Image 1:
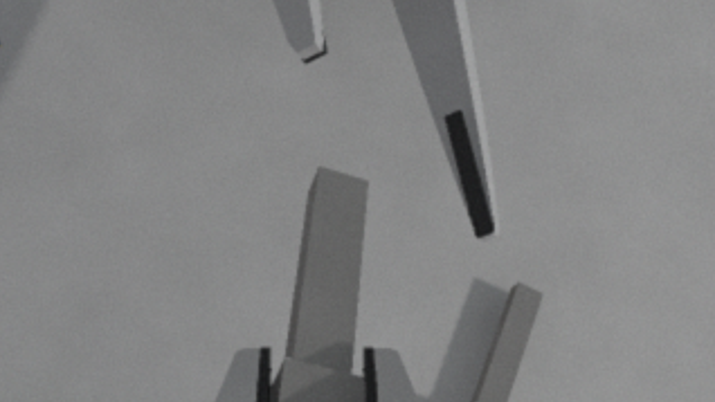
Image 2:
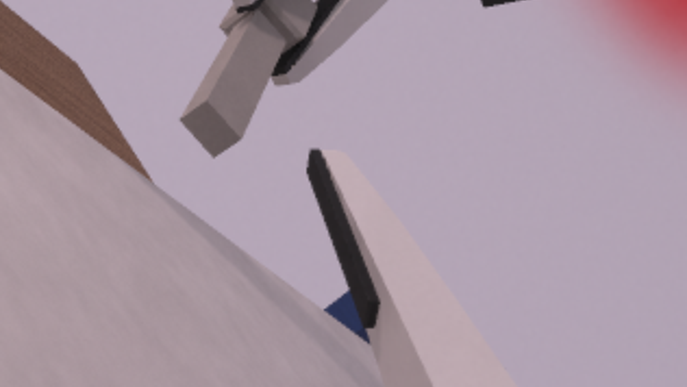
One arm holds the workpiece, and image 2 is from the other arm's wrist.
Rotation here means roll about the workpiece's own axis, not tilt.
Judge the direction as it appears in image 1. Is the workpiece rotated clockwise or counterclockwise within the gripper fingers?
Clockwise

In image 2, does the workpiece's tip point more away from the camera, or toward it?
Toward
